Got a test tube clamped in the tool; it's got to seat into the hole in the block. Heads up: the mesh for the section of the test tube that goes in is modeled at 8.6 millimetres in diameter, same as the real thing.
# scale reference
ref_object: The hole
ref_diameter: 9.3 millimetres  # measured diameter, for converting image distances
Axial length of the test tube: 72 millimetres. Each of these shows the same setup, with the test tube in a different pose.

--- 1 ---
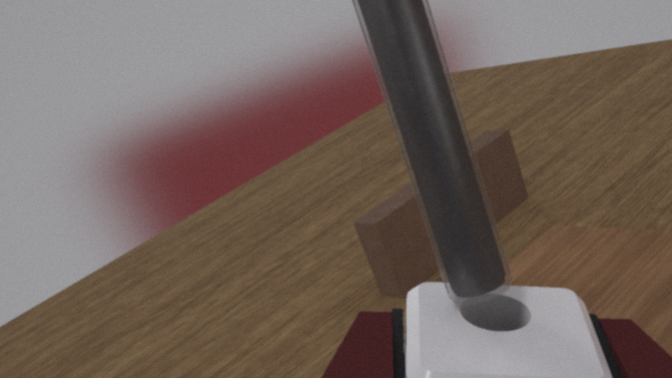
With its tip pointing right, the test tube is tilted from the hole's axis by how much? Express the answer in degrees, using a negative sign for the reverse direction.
22
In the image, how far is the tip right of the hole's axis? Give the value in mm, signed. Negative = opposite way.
-2.0
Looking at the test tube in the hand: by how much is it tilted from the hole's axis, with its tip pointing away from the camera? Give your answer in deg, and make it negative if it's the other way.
-11

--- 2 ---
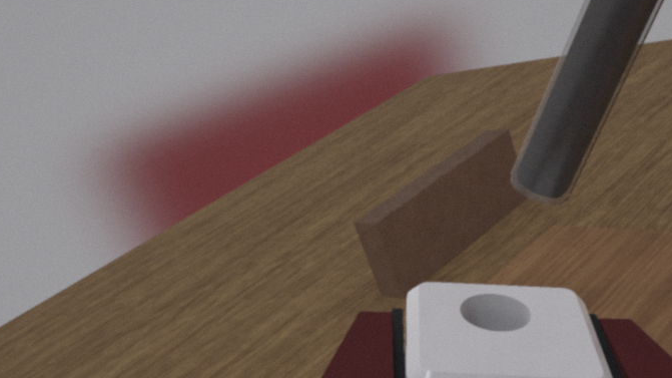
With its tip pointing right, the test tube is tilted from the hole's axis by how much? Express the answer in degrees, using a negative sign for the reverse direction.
-15
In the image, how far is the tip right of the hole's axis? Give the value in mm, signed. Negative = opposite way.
3.4
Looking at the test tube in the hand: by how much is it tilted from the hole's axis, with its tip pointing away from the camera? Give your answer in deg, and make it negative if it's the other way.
0

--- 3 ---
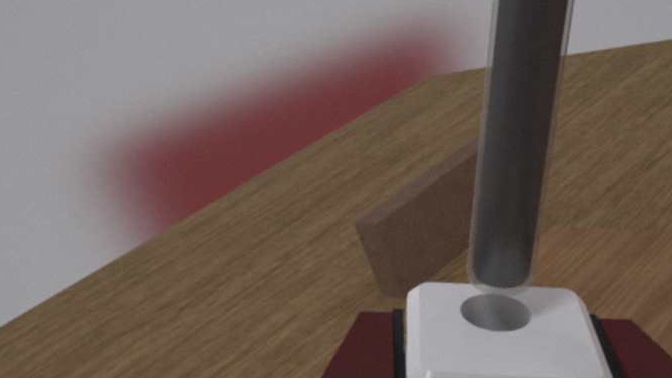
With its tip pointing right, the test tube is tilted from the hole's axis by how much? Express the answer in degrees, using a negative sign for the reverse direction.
0
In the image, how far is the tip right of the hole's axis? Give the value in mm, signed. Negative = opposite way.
0.0
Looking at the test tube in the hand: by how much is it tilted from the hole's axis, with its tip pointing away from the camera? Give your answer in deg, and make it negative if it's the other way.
0

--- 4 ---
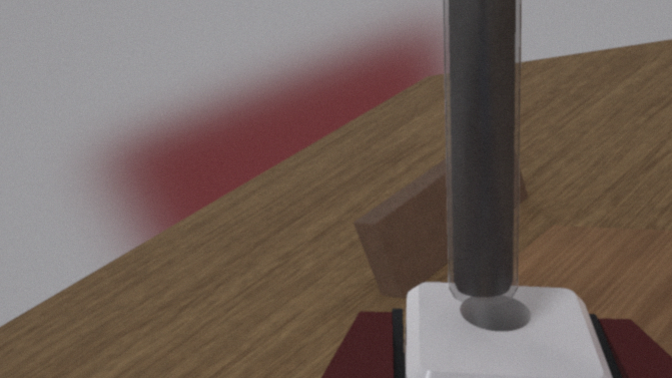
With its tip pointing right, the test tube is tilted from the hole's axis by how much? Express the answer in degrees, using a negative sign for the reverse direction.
6
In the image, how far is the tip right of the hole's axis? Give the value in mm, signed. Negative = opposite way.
-1.8
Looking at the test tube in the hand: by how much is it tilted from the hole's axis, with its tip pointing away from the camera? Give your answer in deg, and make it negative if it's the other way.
-7

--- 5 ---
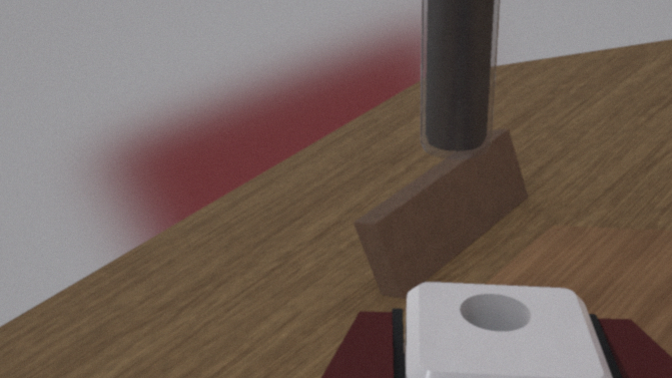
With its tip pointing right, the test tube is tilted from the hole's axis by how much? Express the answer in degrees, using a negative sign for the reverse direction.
2
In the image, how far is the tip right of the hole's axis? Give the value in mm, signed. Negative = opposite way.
-7.0

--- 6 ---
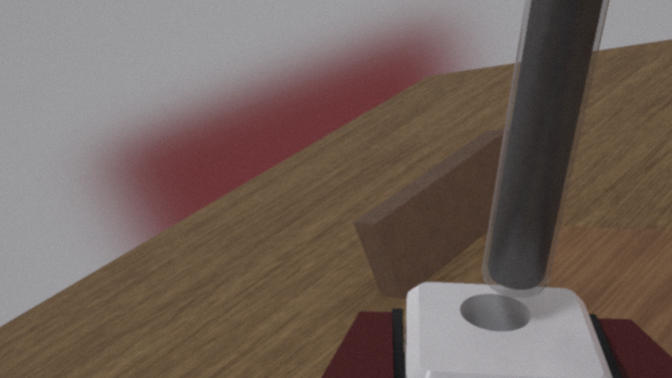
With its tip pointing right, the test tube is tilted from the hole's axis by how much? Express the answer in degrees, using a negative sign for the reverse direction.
-3
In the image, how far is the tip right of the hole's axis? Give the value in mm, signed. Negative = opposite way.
1.9
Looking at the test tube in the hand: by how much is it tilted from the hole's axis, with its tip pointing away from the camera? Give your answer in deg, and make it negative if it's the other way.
2

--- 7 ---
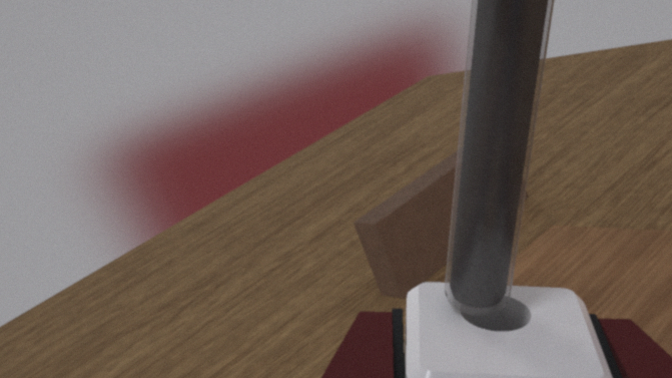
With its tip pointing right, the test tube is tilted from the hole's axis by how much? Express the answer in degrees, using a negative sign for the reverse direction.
-1
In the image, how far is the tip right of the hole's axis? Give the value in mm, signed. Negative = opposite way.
-2.6
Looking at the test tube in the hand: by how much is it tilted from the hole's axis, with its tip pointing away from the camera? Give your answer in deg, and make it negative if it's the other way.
3

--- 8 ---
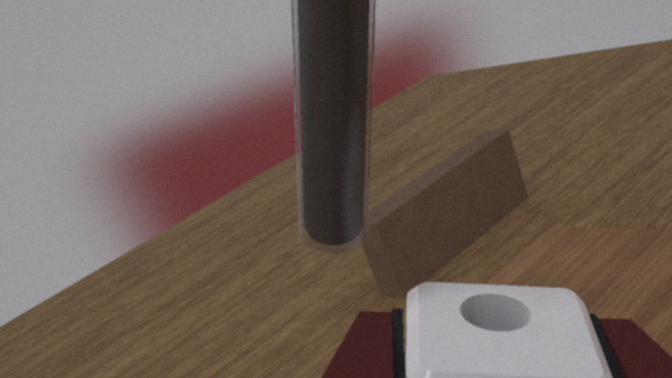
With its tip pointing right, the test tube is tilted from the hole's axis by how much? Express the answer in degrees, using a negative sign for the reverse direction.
-1
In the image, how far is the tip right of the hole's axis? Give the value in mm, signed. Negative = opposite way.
-21.1
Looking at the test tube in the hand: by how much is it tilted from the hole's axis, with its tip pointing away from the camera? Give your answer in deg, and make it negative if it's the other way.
9
